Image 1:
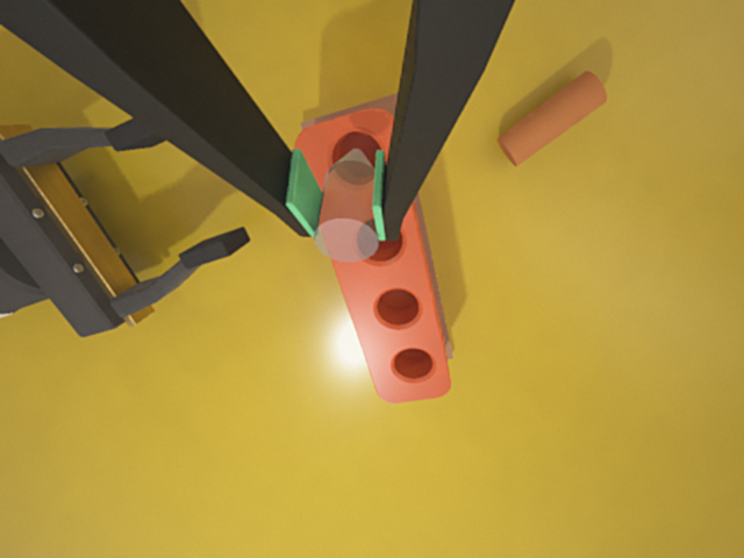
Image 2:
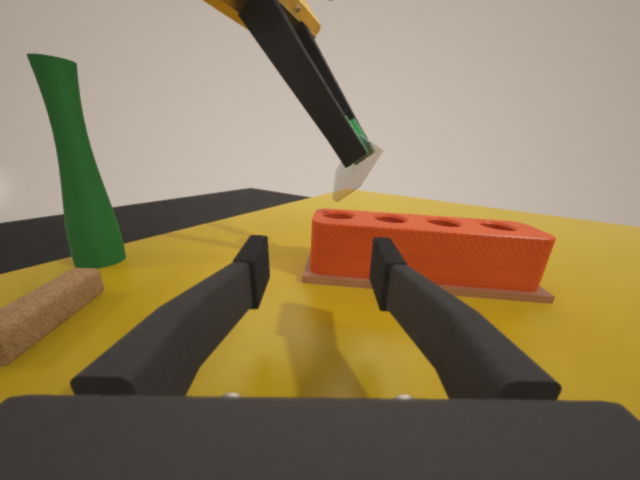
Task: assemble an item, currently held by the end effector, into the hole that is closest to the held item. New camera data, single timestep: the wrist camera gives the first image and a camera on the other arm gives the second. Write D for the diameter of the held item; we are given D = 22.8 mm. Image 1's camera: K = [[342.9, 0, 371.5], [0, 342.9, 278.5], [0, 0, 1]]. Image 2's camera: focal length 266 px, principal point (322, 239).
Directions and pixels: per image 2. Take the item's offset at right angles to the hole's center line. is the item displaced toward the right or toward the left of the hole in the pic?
toward the left
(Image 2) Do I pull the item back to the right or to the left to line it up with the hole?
right
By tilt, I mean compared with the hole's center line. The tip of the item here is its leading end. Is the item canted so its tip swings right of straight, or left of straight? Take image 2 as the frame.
Left
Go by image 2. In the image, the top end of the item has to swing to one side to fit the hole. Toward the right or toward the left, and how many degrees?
Toward the left, 27°
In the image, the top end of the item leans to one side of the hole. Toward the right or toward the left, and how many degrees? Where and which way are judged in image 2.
Toward the right, 27°
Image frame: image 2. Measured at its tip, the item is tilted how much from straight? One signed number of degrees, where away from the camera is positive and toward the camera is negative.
+6°
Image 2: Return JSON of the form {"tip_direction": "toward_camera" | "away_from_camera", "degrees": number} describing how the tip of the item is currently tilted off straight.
{"tip_direction": "away_from_camera", "degrees": 6}
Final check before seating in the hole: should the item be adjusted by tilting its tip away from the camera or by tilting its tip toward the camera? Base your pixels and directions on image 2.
It should be adjusted by tilting its tip 6° toward the camera.
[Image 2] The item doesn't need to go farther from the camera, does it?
No, it doesn't.
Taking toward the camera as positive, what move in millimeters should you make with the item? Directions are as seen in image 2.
2 mm
